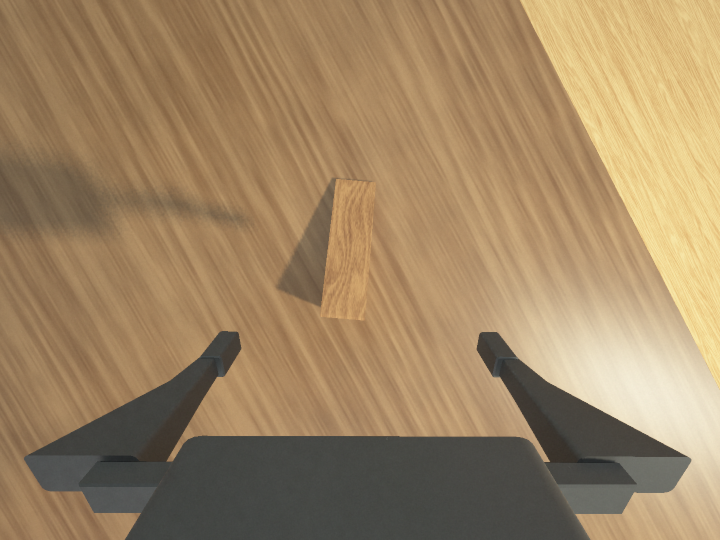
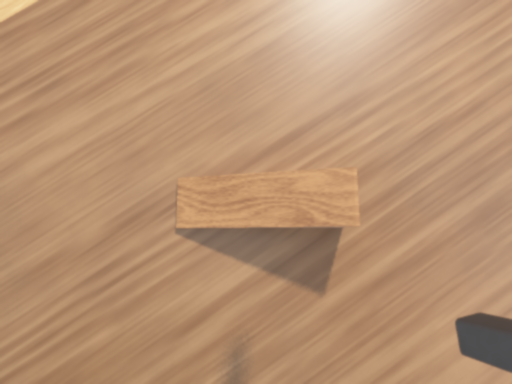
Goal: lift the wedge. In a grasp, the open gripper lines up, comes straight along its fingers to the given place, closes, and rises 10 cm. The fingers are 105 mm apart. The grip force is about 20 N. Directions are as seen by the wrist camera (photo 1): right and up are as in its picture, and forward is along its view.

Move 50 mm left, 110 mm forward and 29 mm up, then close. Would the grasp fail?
Yes.

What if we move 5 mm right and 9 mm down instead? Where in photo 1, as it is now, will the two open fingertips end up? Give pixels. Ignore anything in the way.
(252, 361) and (489, 361)

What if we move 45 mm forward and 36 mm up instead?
(272, 261) and (446, 262)
